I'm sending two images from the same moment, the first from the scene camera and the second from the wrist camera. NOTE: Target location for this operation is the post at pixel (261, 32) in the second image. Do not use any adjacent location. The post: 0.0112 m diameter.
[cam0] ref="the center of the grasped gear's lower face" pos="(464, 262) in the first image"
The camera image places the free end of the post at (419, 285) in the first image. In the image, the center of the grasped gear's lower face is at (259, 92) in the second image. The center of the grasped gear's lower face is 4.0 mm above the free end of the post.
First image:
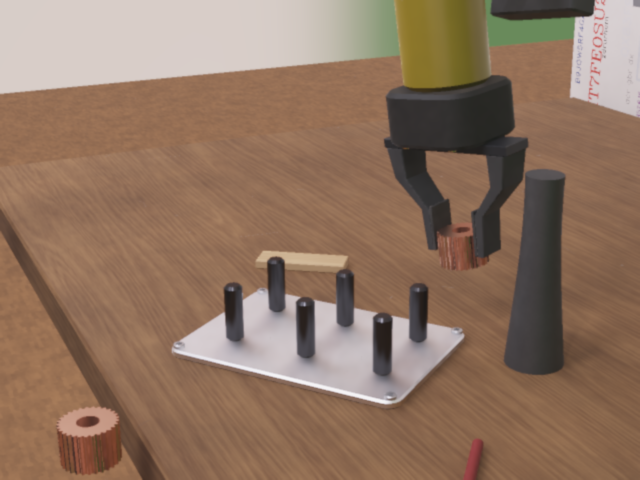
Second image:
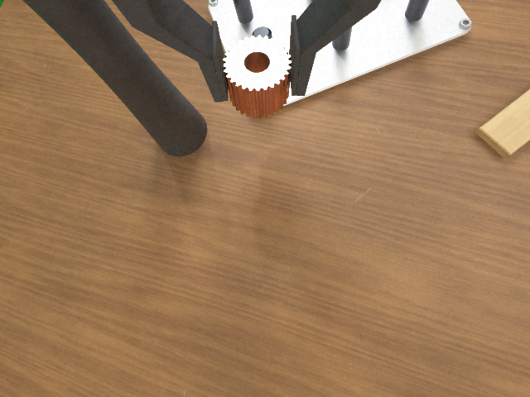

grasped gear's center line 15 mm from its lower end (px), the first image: (462, 238)
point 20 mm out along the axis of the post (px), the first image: (419, 253)
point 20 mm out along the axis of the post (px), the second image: (254, 0)
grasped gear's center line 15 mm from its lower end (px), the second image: (257, 71)
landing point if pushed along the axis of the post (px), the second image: (260, 97)
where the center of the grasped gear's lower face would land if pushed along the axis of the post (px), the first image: (464, 268)
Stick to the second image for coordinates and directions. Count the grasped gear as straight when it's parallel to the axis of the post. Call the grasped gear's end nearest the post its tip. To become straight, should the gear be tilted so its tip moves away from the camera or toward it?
It should be tilted so its tip moves away from the camera.
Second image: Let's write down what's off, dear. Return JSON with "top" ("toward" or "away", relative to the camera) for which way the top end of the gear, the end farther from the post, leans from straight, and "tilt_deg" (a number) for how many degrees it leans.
{"top": "away", "tilt_deg": 2}
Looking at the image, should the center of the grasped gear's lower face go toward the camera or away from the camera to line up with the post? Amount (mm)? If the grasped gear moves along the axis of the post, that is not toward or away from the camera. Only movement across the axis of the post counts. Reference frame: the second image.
away, 38.8 mm
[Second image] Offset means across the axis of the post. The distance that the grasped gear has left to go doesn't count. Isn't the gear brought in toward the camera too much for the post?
Yes
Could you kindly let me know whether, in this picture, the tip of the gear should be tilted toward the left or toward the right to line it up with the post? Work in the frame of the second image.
The tip should be tilted toward the right.
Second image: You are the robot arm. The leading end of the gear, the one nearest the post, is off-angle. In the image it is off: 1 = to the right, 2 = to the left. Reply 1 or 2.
2
